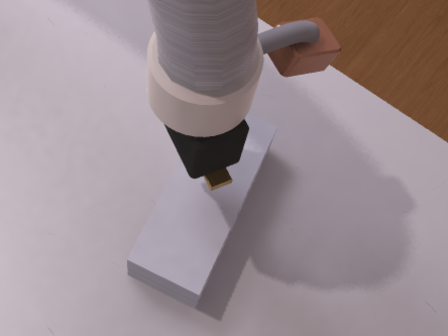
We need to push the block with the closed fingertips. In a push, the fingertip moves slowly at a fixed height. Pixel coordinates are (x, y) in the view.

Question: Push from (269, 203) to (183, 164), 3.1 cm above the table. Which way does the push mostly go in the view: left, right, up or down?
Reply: left

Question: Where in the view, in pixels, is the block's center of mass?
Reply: (203, 199)

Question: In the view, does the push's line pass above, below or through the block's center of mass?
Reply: Above it

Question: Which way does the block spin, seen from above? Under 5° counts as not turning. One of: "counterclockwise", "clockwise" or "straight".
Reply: counterclockwise
